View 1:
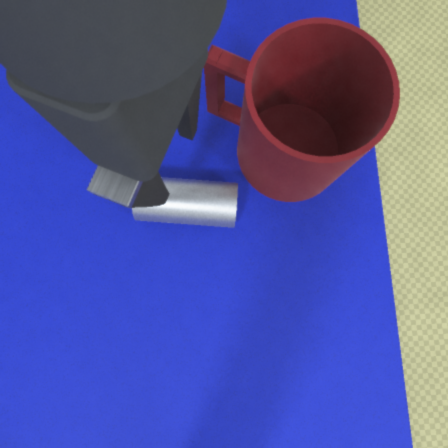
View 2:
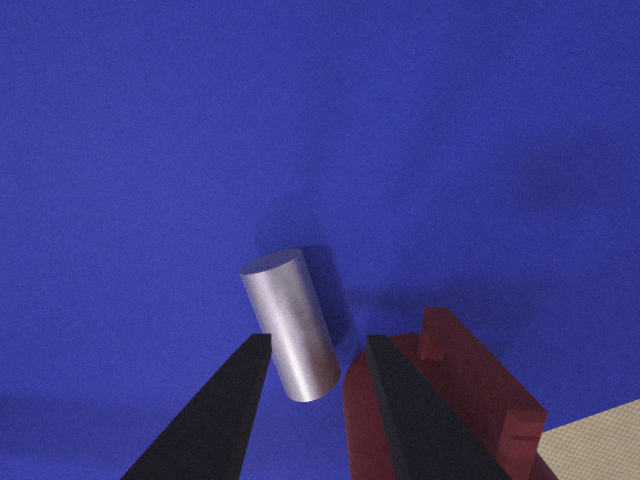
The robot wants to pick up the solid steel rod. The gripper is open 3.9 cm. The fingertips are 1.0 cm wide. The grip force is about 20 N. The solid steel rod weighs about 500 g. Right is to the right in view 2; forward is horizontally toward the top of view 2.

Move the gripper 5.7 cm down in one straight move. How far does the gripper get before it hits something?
About 1.9 cm
